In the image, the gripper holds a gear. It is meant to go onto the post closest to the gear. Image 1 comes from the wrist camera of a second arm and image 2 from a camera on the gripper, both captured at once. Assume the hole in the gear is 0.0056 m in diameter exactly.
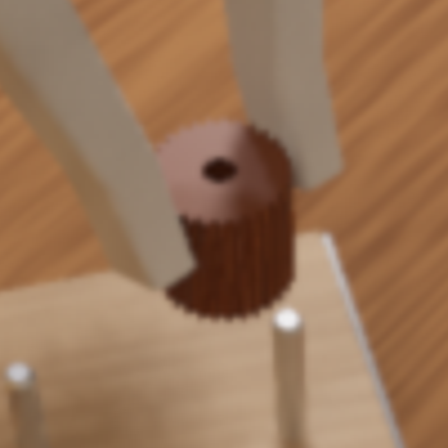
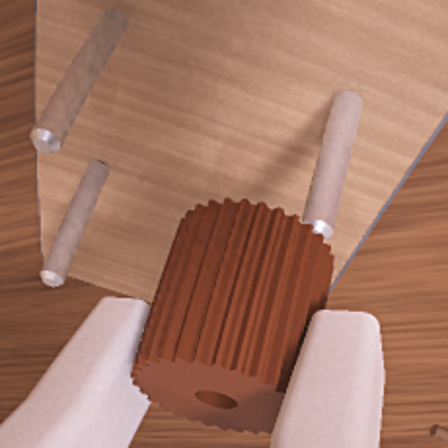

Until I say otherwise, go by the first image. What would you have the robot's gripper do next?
Shift the gear 10 mm to the right and 3 mm toward the viewer. Then push it straight on.

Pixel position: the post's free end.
(287, 318)

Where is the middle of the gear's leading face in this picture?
(227, 270)

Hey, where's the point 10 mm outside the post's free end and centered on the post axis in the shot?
(285, 278)

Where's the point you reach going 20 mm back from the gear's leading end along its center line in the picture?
(220, 185)

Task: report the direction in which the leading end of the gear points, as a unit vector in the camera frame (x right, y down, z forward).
[-0.01, 0.60, 0.80]

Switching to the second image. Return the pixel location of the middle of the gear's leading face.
(255, 249)

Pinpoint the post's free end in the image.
(314, 235)

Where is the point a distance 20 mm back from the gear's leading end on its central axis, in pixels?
(221, 376)

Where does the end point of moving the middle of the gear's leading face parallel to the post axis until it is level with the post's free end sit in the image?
(269, 199)

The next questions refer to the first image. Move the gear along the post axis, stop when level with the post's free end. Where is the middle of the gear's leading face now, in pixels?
(229, 306)
